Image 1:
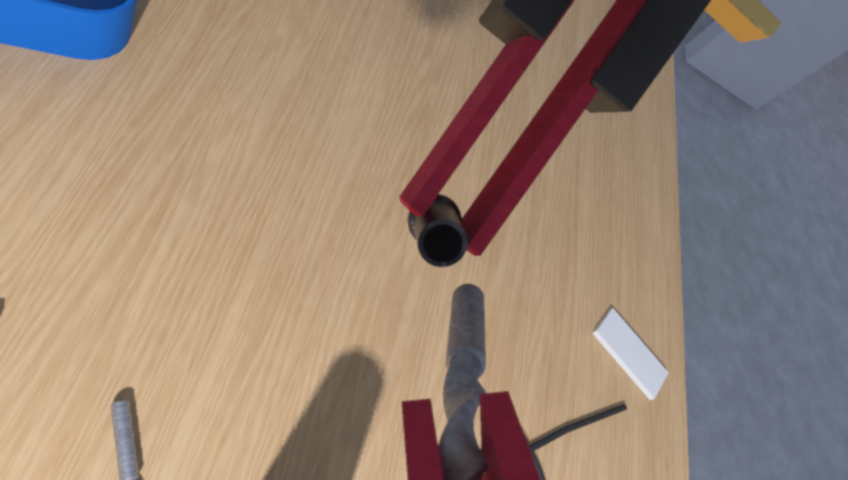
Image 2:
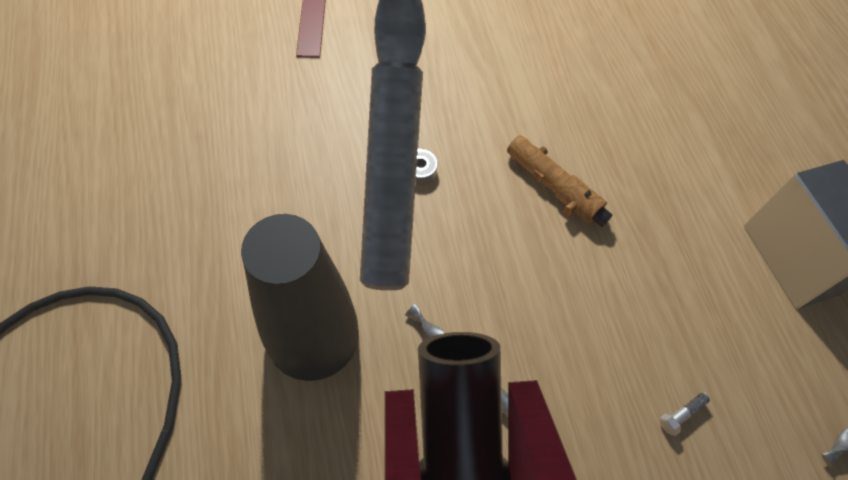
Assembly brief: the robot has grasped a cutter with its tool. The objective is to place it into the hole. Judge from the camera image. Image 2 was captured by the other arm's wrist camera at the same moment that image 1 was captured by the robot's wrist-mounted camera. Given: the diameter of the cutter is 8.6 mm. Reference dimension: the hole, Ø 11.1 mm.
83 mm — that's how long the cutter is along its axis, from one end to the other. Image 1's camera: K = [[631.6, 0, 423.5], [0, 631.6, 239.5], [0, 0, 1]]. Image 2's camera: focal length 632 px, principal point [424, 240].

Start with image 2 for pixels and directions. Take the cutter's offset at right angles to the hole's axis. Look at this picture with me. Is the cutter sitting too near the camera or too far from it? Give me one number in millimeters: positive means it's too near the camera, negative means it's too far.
-6 mm
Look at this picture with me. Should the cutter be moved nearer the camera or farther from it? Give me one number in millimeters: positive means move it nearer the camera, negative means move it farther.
+6 mm
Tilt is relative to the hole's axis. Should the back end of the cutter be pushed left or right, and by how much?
Left, 7°
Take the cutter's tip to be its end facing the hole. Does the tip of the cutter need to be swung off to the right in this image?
Yes.
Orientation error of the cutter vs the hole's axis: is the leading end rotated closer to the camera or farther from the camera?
Closer
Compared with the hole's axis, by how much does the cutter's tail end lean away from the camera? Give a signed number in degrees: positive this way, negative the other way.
6
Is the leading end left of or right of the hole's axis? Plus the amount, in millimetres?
Left, 12 mm
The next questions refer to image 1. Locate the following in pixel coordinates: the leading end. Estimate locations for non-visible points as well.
[468, 297]
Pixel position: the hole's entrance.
[442, 243]
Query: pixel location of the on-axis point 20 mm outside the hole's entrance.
[451, 267]
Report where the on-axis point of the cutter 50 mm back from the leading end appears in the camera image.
[464, 398]
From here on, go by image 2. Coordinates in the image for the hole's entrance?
[459, 347]
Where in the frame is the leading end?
[384, 286]
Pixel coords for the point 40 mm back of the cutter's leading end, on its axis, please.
[398, 50]
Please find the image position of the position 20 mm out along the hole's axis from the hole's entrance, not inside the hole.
[454, 231]
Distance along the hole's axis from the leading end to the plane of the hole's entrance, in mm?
9 mm
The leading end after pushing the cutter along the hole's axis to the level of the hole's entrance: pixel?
[387, 337]
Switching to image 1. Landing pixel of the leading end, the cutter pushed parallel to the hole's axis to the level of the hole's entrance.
[463, 284]
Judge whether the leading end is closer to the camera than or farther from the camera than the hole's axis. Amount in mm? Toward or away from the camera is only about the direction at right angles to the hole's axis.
Farther, 14 mm
